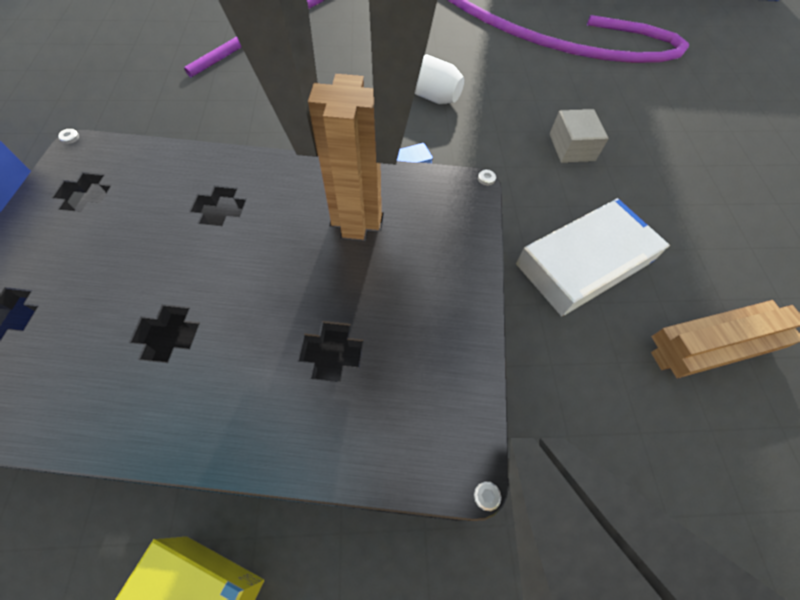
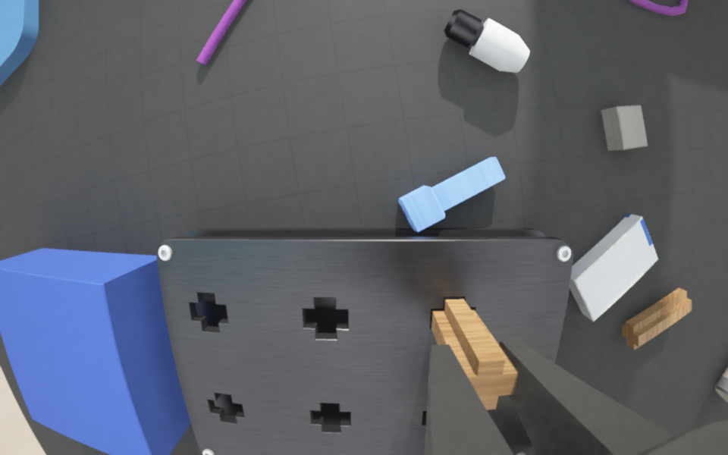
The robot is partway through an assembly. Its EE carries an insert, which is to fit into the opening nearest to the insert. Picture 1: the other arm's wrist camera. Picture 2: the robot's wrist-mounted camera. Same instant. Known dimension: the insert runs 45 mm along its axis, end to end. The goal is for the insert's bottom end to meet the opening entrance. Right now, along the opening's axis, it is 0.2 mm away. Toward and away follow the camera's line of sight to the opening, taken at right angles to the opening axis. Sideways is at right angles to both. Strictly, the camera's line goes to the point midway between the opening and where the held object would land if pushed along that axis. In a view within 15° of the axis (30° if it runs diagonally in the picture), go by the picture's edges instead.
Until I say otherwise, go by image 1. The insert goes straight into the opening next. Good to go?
Yes. It's lined up and straight, so guide it straight in.
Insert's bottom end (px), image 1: [356, 219]
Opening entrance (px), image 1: [356, 219]
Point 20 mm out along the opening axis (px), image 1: [352, 174]
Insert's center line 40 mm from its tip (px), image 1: [346, 113]
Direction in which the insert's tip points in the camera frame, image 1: [-0.03, 0.48, 0.88]
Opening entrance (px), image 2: [452, 318]
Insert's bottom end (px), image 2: [453, 319]
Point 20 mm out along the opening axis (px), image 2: [466, 342]
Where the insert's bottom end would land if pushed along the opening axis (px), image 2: [452, 319]
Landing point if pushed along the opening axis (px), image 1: [356, 219]
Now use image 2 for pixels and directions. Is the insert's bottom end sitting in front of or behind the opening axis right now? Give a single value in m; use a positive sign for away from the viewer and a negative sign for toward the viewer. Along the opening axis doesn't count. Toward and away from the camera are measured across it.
0.0003
